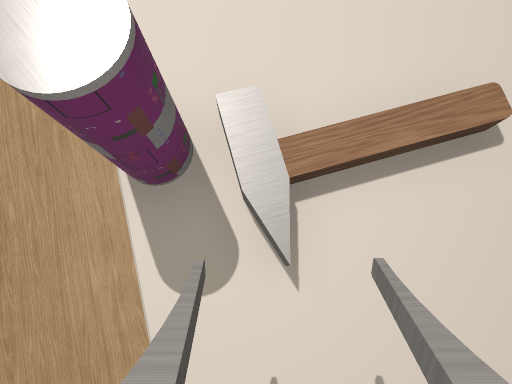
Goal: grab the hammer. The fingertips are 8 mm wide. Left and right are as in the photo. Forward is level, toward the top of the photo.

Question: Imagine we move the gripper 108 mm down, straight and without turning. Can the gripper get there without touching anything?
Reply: Yes.

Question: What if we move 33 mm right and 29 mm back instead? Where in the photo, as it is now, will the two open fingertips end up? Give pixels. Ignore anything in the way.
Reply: [300, 354] and [475, 353]

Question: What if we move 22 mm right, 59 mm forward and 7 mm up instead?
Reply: [266, 104] and [425, 104]
